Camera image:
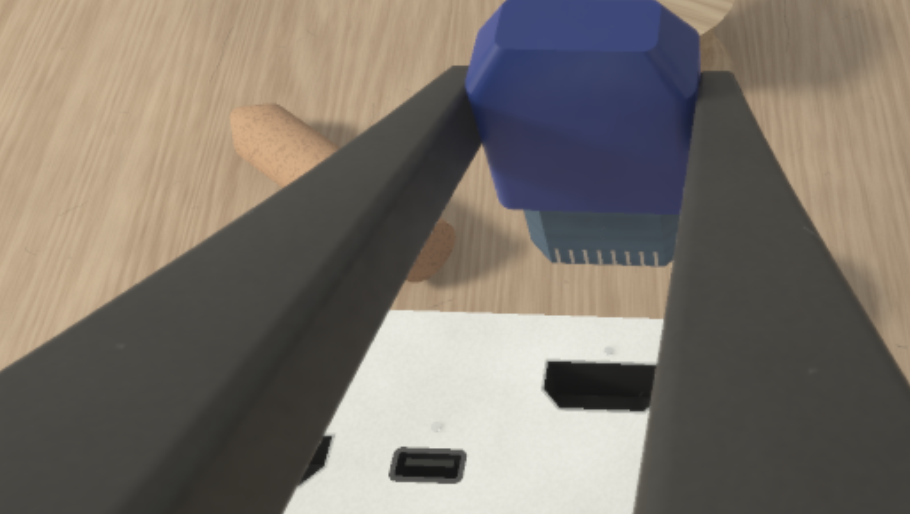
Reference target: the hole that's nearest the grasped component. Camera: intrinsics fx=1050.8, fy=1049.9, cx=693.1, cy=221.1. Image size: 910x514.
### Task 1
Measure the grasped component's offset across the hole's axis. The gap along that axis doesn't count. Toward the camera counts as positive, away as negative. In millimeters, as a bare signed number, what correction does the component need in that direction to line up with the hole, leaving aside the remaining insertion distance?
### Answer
-9.3
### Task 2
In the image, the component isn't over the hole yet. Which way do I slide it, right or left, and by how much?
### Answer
Left, 5.7 mm
